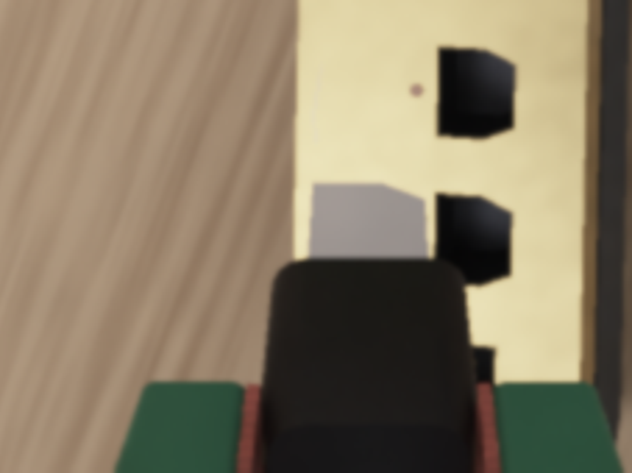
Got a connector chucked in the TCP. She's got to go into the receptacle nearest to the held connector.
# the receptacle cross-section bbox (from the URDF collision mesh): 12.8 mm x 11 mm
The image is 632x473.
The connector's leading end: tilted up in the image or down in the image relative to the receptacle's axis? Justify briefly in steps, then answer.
Leading end at [368, 237]
20 mm back along its center line: [368, 375]
If it were straight, that would be at [314, 306]
The difference has a component of 70.5 px down in the image
At about 11.86 px/mm, that's 70.5 / 11.86 = 5.9 mm
Its tail end leans asin(5.9 / 20) = 17° that way, so its leading end points up in the image
Final answer: up

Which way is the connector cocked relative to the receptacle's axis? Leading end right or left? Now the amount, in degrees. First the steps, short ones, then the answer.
Leading end at [368, 237]
20 mm back along its center line: [368, 375]
If it were straight, that would be at [314, 306]
The difference has a component of 50.3 px right
At about 11.58 px/mm, that's 50.3 / 11.58 = 4.3 mm
Its tail end leans asin(4.3 / 20) = 12° that way, so its leading end points left
Final answer: 12° left

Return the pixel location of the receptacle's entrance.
[475, 94]

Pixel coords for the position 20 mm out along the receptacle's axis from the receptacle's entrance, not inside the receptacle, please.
[450, 125]

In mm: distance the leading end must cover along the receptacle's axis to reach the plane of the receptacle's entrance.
Hard to tell from nearly end-on: roughly 48 to 70 mm. A side view would settle it.

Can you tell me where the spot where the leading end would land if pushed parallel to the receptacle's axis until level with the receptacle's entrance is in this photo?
[474, 101]
